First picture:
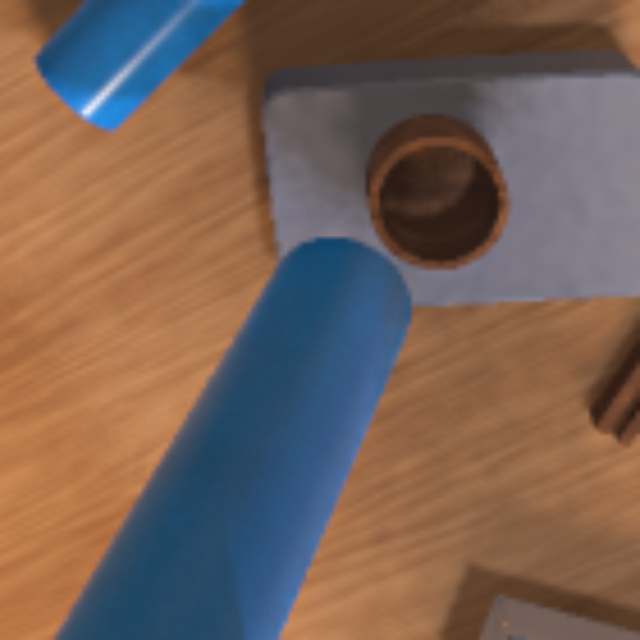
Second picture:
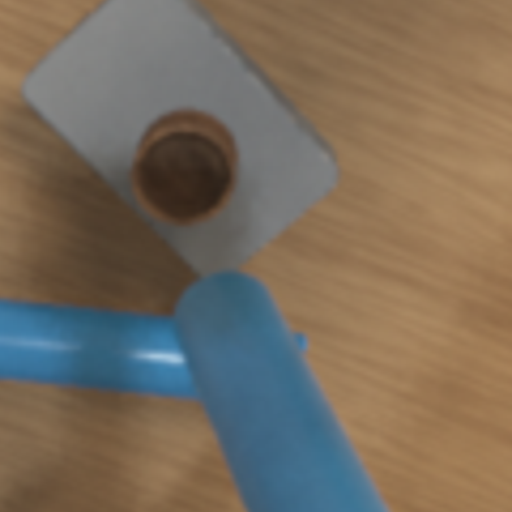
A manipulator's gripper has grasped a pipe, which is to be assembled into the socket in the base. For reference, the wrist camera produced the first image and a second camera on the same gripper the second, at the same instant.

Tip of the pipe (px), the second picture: [224, 318]
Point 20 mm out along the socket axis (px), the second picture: [178, 203]
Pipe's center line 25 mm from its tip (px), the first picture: [291, 399]
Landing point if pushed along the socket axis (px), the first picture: [333, 198]
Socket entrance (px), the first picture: [439, 204]
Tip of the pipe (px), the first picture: [340, 303]

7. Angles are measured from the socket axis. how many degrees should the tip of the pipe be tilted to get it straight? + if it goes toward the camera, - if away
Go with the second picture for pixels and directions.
-5°

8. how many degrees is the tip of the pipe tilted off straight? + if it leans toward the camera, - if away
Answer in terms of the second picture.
+5°
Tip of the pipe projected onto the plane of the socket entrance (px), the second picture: [229, 236]

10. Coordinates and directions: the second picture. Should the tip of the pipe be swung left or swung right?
It should be swung right.

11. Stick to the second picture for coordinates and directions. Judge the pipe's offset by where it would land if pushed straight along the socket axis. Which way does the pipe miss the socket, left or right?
right

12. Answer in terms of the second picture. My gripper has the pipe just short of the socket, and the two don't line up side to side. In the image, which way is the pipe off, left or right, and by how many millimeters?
Right, 10.6 mm
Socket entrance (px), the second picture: [183, 175]
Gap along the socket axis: 47.1 mm
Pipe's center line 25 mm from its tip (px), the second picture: [257, 388]

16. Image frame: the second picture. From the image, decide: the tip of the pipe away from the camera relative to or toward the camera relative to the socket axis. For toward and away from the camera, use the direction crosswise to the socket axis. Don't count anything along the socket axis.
Away

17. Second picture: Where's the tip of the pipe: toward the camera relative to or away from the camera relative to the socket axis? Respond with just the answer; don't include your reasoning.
Away

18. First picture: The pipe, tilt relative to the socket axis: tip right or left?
Right

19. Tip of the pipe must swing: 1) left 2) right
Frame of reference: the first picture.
1
